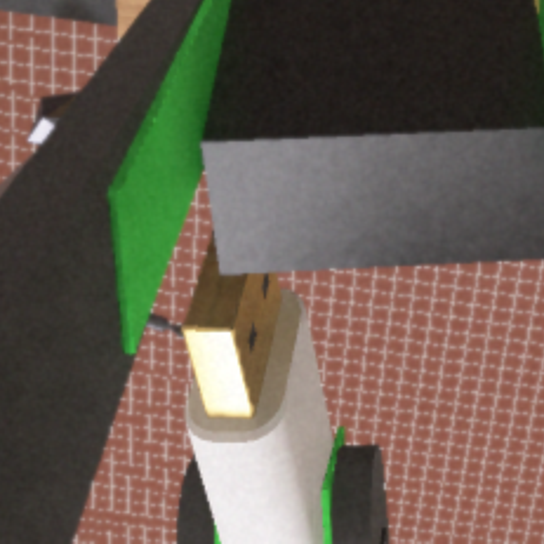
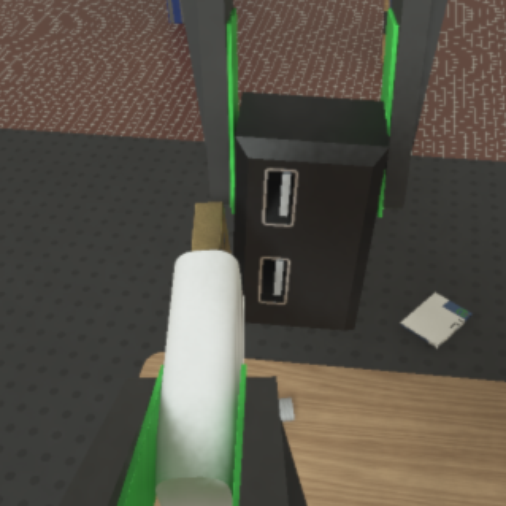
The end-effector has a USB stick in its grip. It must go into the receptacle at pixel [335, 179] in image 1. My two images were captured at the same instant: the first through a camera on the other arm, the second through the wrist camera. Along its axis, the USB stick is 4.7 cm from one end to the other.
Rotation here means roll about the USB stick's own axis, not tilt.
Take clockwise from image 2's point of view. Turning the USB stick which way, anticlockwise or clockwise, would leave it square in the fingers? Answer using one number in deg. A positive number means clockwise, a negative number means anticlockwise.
3.9
